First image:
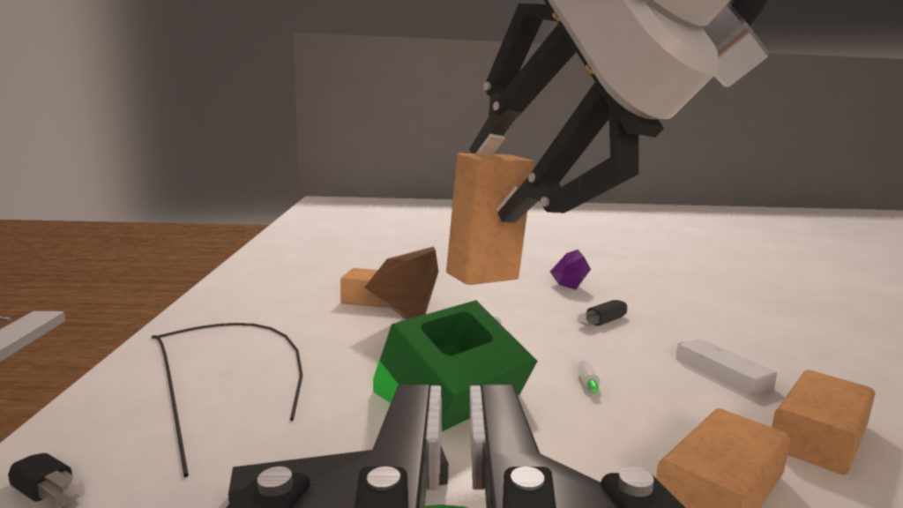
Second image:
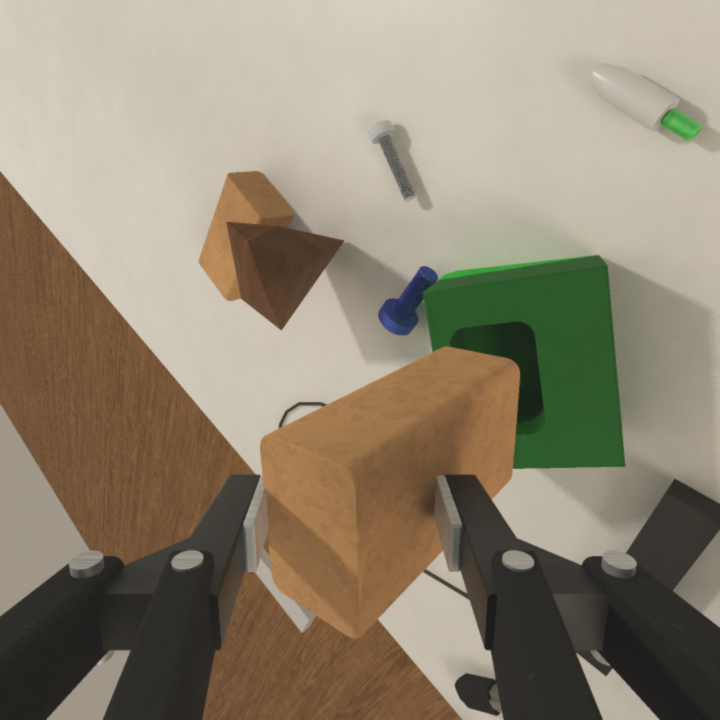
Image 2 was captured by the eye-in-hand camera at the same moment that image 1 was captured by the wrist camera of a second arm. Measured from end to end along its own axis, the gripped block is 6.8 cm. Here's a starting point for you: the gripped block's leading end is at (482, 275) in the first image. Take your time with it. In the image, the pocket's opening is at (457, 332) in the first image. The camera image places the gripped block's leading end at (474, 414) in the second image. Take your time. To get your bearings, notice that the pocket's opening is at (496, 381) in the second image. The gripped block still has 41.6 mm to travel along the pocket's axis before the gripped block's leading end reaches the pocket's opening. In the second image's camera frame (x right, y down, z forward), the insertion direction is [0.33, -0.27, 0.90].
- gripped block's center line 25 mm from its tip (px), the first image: (487, 233)
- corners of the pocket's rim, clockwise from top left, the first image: (417, 324), (467, 310), (496, 339), (446, 358)
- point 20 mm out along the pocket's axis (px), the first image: (467, 307)
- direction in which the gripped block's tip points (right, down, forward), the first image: [-0.10, 0.96, 0.28]
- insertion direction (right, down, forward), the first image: [-0.30, 0.80, 0.51]
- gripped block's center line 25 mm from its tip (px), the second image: (427, 448)
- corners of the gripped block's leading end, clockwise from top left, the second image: (439, 345), (520, 361), (510, 484), (436, 458)
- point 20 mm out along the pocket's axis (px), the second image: (491, 401)
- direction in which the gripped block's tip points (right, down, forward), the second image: [0.63, -0.26, 0.73]
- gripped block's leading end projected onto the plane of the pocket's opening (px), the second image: (488, 370)
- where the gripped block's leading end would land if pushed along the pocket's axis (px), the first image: (460, 328)
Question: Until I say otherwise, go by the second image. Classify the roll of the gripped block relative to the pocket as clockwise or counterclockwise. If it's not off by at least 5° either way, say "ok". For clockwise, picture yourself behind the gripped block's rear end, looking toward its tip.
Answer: clockwise
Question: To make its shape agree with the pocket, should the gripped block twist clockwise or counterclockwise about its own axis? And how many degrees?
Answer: 11.3° counterclockwise
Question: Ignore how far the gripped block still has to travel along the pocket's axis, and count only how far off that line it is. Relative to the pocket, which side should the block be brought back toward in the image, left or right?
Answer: Right
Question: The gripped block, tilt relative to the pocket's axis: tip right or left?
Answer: right
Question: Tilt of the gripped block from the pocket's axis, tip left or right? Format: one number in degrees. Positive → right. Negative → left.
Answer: 19.0
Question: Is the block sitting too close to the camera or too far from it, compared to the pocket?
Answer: Too close
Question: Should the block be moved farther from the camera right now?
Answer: Yes
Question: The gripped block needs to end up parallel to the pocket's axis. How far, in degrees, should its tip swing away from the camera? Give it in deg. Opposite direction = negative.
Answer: 6.6
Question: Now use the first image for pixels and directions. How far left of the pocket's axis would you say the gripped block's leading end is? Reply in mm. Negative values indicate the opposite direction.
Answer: -0.6
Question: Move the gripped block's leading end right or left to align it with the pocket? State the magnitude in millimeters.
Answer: 0.6 mm left
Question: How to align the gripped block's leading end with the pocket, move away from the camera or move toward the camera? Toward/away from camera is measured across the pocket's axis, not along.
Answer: toward
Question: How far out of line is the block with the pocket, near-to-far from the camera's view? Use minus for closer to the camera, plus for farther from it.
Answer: +4.7 mm
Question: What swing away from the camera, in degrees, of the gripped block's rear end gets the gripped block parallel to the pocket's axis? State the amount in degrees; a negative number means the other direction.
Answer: -13.2
